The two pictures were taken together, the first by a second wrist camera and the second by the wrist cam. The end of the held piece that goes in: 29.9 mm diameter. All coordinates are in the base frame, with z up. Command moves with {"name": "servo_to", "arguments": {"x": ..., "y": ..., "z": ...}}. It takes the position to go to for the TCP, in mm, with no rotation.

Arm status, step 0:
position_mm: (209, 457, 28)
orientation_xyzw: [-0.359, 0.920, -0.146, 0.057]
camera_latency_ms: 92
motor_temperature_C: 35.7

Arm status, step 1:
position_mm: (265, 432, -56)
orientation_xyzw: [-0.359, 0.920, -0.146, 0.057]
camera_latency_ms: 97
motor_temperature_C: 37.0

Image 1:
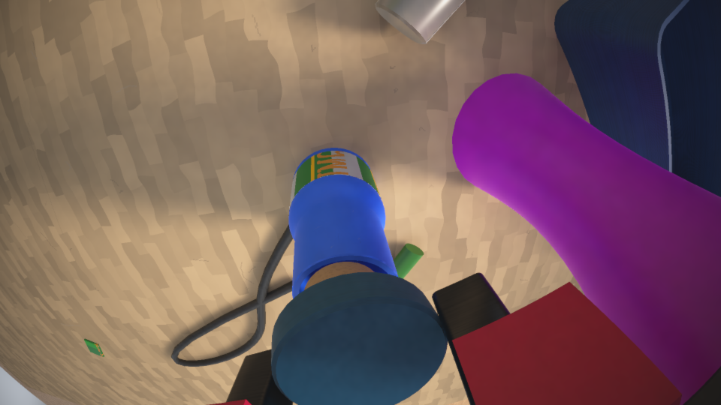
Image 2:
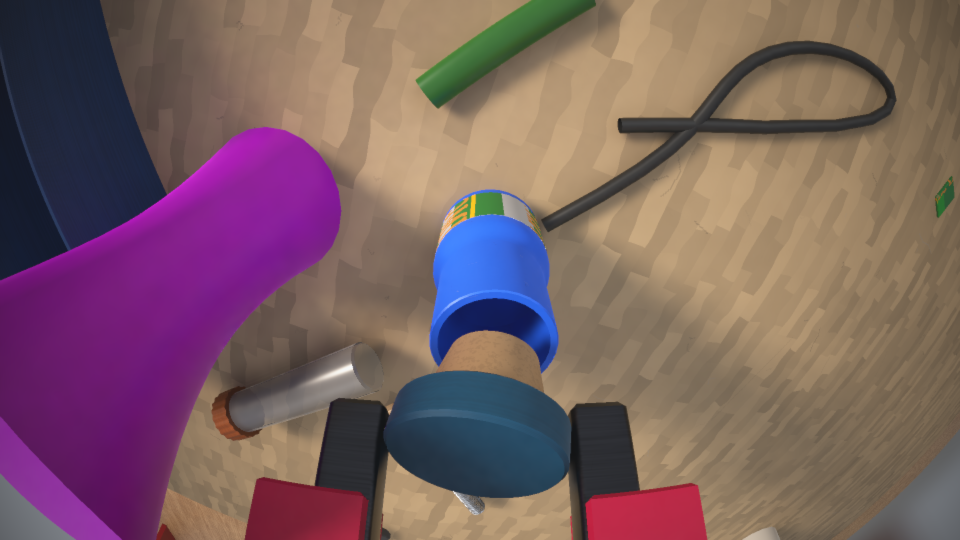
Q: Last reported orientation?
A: [-0.359, 0.920, -0.146, 0.057]

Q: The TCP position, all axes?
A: (265, 432, -56)
